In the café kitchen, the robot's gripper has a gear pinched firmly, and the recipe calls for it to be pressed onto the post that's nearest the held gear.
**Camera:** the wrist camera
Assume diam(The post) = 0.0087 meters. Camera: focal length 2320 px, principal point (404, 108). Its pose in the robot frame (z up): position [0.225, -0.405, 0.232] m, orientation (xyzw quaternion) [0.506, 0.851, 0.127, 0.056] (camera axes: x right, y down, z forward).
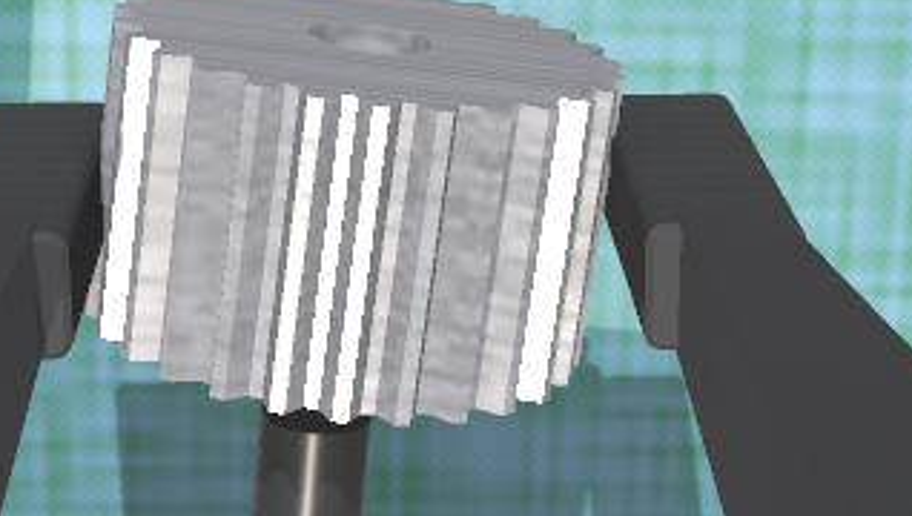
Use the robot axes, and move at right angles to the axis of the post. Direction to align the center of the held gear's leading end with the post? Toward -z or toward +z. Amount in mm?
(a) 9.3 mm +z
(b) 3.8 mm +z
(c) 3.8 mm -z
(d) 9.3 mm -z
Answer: c
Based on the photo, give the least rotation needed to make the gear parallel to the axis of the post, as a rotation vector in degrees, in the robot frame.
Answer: [0, 0, 2]
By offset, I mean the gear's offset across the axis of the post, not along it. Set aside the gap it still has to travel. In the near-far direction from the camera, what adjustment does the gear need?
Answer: Move it farther from the camera.
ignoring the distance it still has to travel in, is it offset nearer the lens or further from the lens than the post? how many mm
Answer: nearer the lens, 3.8 mm
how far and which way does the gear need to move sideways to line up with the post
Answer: 0.6 mm left
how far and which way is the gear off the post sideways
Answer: 0.6 mm right
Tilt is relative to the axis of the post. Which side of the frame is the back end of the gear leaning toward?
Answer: Right
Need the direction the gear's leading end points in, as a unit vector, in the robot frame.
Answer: [0.93, 0.36, 0.00]
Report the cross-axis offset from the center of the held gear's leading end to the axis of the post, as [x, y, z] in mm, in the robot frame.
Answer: [0.2, -0.5, -3.8]
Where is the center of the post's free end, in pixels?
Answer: (316, 411)
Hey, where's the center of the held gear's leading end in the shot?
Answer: (333, 322)
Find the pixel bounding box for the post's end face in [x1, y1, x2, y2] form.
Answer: [262, 390, 371, 434]
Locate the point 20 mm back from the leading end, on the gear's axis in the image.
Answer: (365, 71)
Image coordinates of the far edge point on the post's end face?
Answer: (318, 390)
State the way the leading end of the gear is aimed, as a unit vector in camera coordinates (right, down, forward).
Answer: [-0.13, 0.96, 0.26]
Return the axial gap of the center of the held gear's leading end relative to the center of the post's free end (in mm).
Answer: 9.1 mm
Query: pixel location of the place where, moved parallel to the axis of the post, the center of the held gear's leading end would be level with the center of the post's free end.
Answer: (323, 431)
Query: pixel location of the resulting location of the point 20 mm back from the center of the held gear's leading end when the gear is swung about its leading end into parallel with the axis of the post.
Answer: (354, 70)
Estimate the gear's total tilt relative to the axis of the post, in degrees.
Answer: 2 deg
